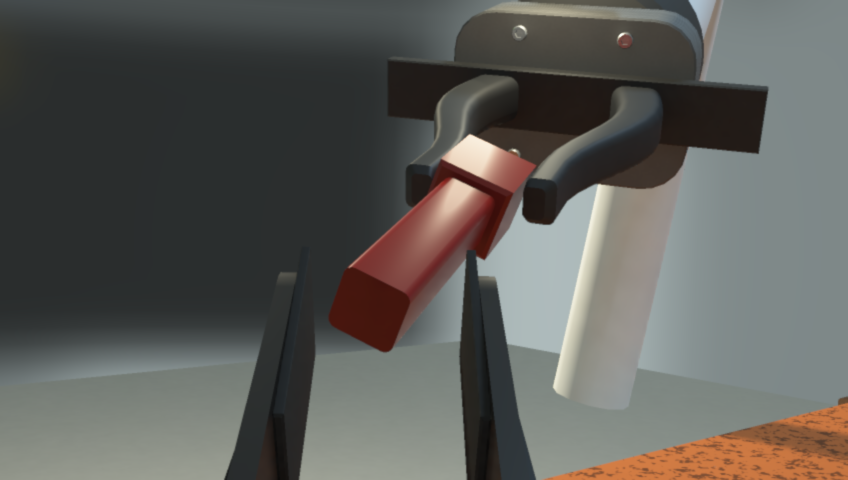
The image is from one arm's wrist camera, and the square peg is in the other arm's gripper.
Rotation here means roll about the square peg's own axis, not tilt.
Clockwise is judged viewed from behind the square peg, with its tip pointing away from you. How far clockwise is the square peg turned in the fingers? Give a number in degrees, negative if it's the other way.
-19

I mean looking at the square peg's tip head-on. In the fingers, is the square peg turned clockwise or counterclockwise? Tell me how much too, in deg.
Clockwise, 19 degrees
